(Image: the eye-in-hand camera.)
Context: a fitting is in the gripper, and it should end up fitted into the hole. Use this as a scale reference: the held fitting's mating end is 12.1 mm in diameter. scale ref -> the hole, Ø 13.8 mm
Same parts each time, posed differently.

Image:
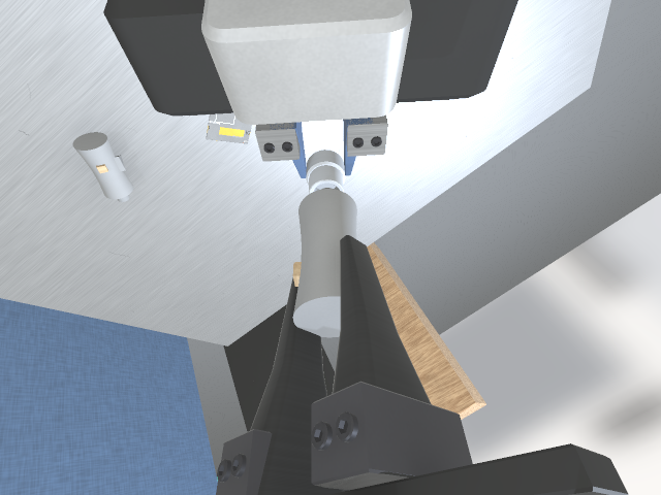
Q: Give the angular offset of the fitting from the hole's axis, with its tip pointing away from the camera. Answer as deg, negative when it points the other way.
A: +0.1
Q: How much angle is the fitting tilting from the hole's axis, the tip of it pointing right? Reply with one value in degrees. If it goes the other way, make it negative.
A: +0.1
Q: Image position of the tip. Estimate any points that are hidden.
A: [327, 196]
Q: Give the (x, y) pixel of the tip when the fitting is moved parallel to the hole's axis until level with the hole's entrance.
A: [327, 194]

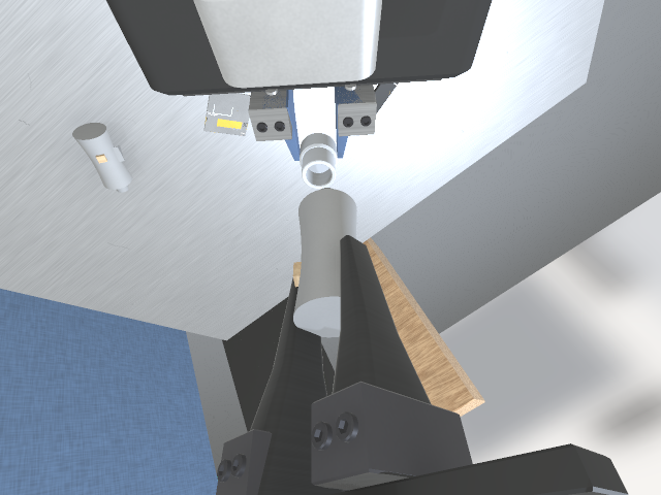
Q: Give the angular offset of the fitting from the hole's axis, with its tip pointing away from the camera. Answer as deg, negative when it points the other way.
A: 0.0
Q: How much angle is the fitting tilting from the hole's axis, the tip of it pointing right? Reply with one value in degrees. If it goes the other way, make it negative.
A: 0.0
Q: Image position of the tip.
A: [327, 196]
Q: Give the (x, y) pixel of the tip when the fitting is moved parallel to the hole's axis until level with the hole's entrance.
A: [326, 180]

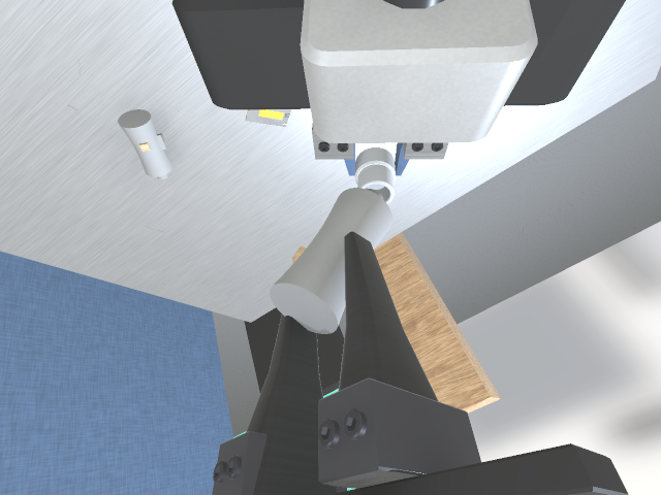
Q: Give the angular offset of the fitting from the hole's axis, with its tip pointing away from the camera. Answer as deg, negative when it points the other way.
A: +5.9
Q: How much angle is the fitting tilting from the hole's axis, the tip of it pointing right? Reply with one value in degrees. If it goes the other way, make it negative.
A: +21.9
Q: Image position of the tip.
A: [372, 198]
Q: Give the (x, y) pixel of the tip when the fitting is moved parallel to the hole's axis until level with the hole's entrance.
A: [372, 195]
